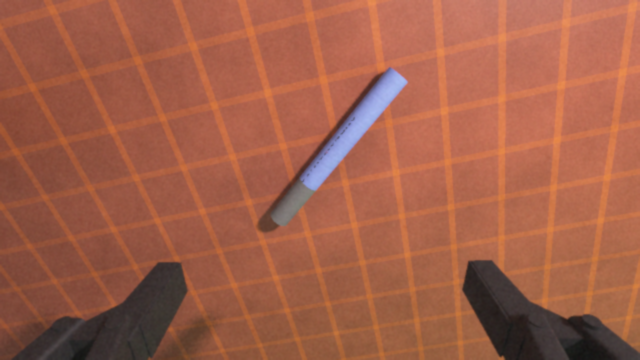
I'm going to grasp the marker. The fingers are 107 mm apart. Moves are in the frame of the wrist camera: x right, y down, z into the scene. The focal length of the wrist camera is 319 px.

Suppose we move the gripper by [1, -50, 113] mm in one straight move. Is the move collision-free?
Yes
